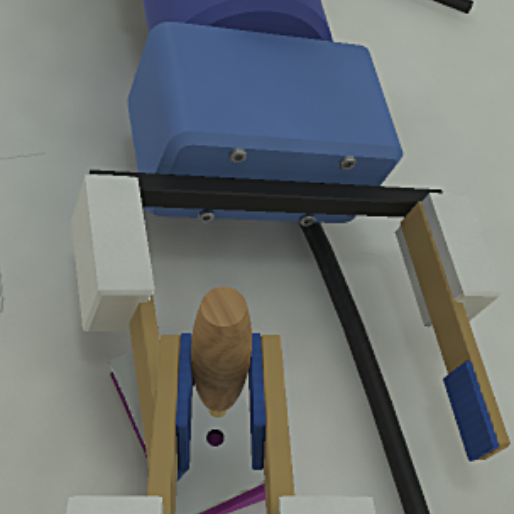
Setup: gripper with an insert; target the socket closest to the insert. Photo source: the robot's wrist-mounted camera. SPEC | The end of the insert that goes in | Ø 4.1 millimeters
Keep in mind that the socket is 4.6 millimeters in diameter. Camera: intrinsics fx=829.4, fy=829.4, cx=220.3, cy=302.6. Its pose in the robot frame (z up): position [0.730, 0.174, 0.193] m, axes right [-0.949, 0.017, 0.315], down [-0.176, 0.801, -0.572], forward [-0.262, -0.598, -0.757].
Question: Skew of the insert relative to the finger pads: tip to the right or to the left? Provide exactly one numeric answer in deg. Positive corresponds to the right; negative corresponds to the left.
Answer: -1

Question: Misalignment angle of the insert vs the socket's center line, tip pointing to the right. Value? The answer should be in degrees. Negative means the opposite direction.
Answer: -1

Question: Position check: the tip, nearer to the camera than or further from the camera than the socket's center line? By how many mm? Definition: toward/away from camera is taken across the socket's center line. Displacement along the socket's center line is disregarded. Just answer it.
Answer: Nearer, 3.1 mm

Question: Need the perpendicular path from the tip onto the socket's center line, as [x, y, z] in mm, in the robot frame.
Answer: [0.8, -3.1, 0.2]

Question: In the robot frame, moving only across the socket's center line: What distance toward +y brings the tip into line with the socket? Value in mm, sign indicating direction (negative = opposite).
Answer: -3.1

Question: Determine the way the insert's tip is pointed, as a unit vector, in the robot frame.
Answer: [-0.29, -0.14, -0.95]
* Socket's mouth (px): [215, 437]
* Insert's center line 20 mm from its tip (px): [219, 372]
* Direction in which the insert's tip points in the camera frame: [-0.03, 0.48, 0.87]
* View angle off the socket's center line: 19°
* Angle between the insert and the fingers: 67°
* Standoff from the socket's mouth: 28.1 mm
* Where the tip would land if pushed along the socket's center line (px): [218, 449]
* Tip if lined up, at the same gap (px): [214, 396]
